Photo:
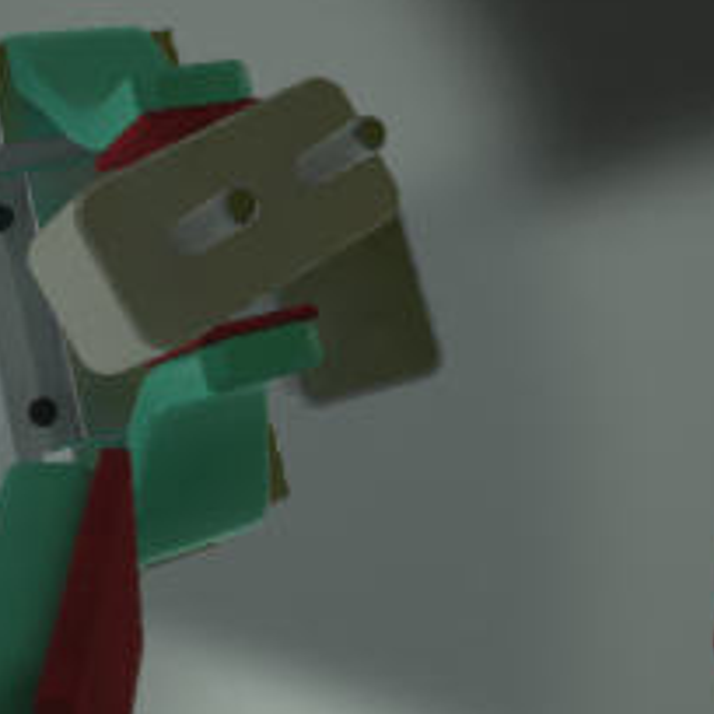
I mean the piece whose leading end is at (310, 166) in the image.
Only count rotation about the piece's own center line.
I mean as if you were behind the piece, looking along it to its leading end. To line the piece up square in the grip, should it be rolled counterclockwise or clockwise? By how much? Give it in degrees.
Counterclockwise, 16.6°
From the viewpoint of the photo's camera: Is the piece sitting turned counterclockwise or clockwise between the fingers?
Counterclockwise
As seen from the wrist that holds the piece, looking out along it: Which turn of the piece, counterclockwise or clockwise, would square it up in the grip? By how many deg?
Counterclockwise, 16.6°
